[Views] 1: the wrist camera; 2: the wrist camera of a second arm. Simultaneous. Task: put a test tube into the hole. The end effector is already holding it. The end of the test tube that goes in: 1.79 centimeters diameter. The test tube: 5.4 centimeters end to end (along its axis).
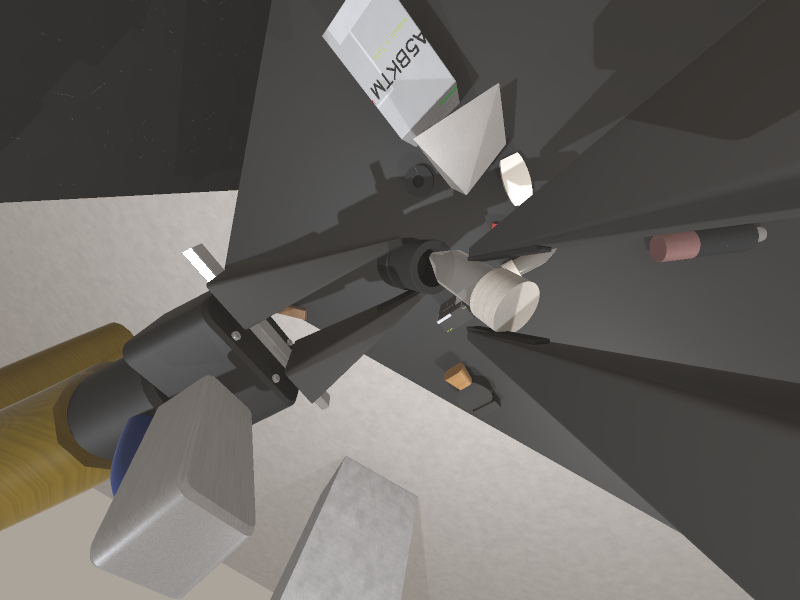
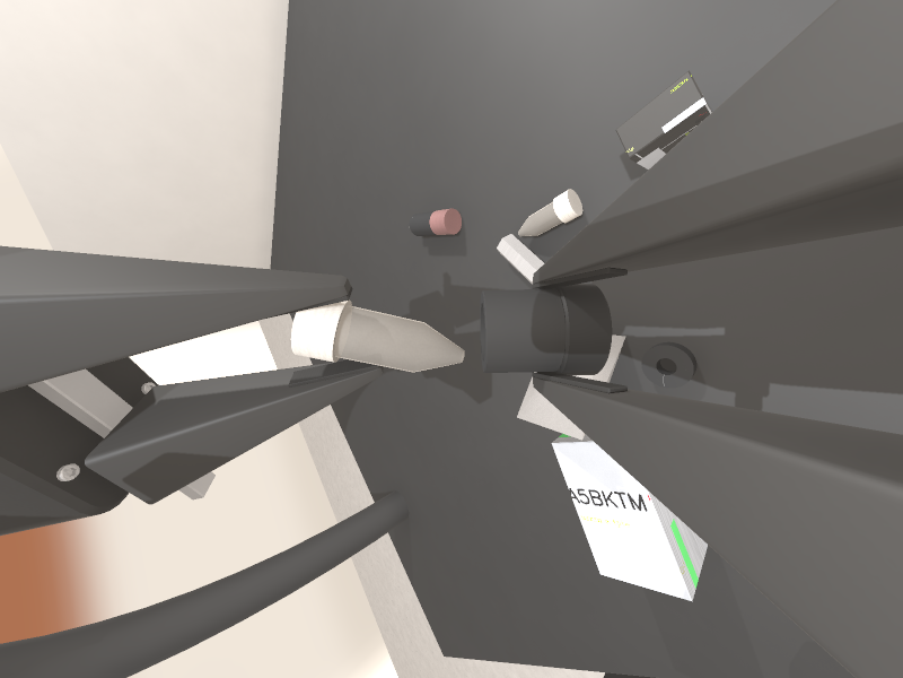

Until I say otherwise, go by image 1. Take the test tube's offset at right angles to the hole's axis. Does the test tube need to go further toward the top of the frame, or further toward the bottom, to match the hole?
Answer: Further toward the bottom

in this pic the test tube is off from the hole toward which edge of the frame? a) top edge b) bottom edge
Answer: a

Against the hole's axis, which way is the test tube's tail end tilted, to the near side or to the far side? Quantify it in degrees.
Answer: Far side, 1°

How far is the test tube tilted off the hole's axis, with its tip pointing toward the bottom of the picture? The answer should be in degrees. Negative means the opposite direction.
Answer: -17

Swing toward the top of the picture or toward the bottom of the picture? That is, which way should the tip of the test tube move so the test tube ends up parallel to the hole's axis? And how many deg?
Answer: Down, 17°

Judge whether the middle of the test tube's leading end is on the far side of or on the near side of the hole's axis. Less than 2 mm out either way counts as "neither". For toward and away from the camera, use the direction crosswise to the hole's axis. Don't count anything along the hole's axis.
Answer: Near side

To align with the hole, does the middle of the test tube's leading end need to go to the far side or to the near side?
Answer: Far side

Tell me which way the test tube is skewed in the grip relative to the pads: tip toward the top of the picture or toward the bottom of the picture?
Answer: Up
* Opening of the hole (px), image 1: (434, 267)
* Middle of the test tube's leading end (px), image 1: (433, 256)
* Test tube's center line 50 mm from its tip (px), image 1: (507, 303)
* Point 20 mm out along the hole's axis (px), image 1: (458, 271)
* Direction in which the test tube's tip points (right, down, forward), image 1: [-0.46, -0.44, 0.77]
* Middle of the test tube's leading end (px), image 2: (462, 356)
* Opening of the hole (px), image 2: (482, 331)
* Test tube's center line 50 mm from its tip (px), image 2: (319, 326)
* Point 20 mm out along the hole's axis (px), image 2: (427, 333)
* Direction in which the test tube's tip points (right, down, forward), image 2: [0.97, 0.22, 0.15]
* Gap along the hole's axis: 7 mm
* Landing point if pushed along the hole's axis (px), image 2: (483, 356)
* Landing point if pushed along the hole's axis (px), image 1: (424, 255)
